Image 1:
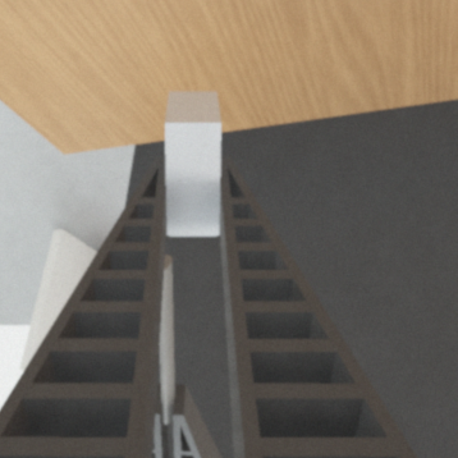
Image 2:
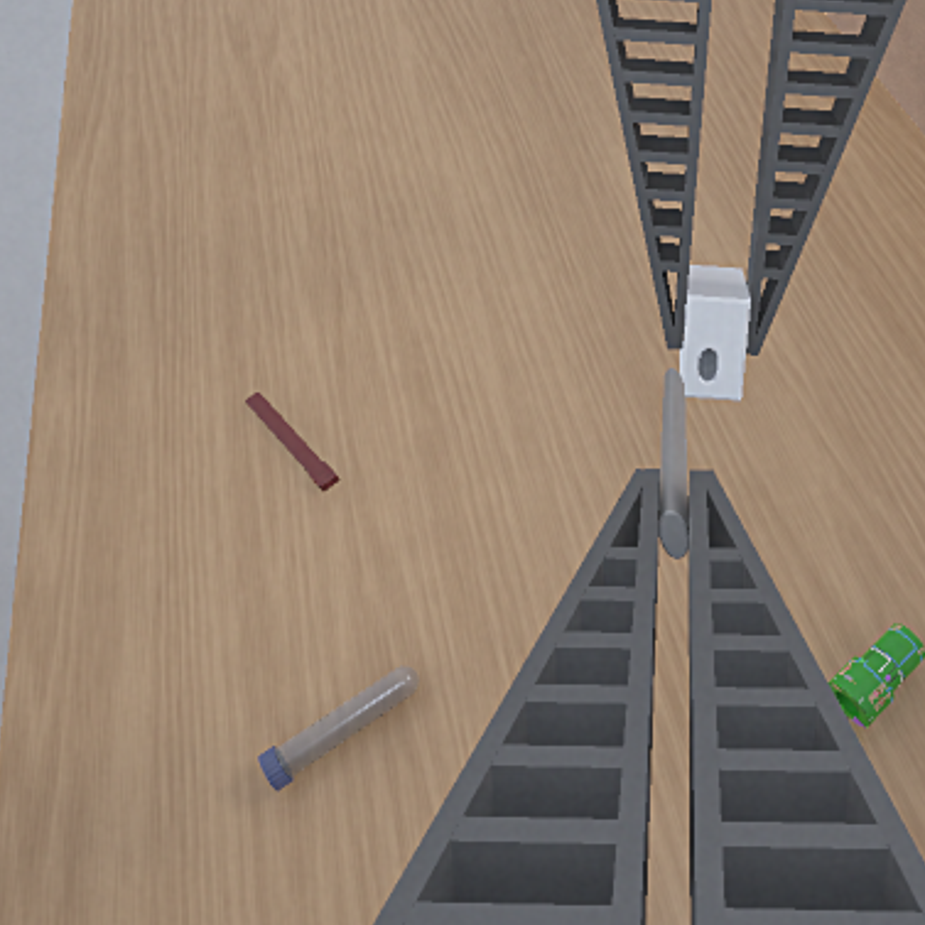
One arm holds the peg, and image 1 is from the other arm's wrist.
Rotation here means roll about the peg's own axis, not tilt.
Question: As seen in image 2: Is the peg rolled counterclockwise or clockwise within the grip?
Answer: counterclockwise
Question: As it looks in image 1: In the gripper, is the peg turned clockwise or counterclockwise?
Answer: clockwise
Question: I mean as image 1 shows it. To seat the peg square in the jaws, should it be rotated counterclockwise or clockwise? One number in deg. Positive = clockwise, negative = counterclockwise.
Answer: -12.1
